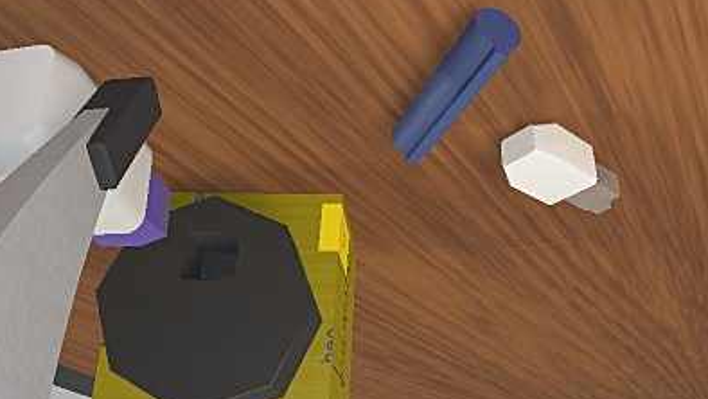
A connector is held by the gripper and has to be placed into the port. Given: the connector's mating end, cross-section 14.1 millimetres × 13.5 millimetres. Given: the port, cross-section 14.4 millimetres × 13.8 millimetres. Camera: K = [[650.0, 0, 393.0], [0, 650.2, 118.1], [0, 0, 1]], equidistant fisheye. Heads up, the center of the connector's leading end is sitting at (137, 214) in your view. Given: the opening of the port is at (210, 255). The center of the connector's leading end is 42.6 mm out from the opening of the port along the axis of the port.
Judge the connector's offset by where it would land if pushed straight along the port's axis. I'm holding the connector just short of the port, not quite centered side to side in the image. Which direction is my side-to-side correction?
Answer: Rightward.

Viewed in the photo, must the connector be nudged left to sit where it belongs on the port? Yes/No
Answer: No

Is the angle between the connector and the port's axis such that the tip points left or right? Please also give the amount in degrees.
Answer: 1° right

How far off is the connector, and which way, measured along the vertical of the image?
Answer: 9.9 mm toward the bottom

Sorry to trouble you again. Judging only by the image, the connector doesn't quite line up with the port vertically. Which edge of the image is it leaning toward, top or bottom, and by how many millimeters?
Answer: Bottom, 9.9 mm

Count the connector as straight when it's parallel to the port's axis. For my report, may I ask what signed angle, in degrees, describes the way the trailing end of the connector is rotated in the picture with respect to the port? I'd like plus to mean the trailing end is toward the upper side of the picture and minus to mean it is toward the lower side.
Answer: -7°

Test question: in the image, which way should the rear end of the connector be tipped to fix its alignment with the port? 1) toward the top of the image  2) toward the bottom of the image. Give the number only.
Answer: 1
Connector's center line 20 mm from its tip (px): (91, 173)
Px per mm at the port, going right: 3.6
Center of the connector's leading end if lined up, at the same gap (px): (151, 172)
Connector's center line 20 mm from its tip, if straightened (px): (96, 161)
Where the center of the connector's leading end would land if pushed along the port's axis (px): (202, 291)
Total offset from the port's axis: 10.0 mm
